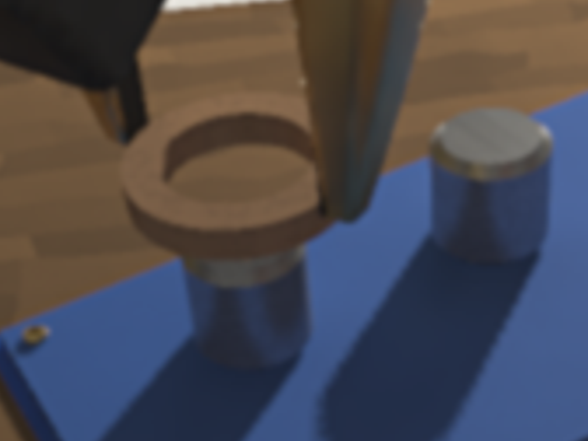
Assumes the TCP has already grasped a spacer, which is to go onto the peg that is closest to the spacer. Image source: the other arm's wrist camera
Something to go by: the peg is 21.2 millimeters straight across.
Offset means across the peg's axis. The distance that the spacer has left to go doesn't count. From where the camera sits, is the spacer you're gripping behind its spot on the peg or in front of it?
Behind
